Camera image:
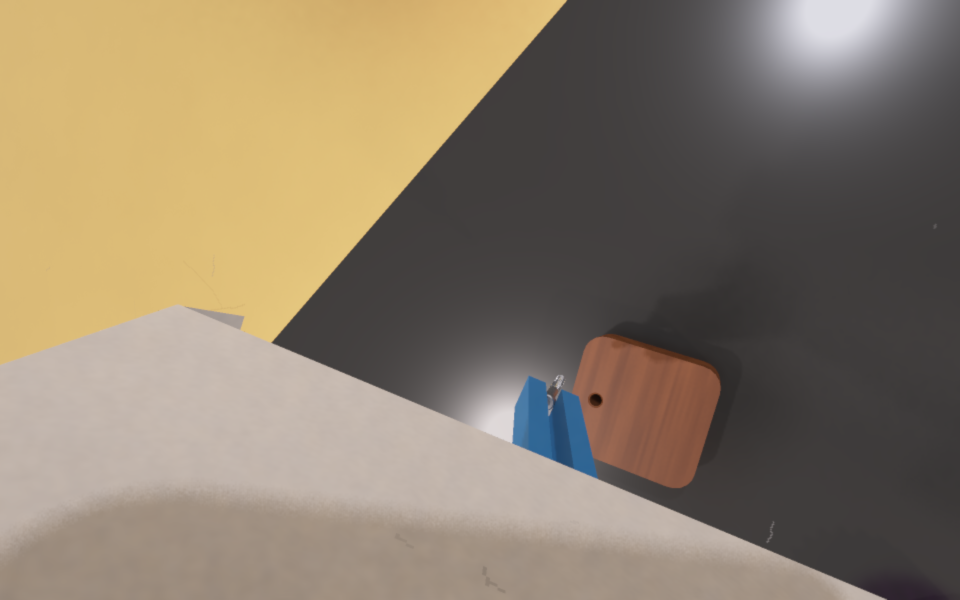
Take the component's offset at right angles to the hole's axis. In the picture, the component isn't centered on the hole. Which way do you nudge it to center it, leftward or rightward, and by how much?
Rightward, 5.0 mm

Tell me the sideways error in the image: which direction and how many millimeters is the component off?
Left, 5.0 mm

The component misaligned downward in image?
No

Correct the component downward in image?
Yes

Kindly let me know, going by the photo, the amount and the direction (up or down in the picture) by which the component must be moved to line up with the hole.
Down, 11.2 mm

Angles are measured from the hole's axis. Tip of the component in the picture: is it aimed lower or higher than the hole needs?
higher

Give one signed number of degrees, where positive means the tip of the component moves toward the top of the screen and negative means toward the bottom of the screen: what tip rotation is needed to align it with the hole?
-8

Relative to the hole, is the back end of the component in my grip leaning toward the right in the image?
Yes

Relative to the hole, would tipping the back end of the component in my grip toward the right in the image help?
No
